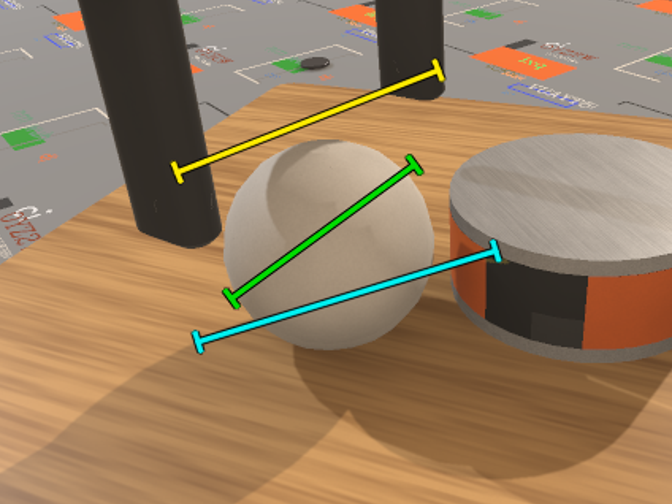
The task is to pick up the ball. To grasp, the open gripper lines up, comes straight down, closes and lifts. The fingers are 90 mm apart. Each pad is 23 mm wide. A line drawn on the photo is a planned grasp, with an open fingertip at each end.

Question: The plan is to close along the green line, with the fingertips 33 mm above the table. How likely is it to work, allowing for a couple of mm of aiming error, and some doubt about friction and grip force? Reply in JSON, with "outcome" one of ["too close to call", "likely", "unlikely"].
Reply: {"outcome": "likely"}
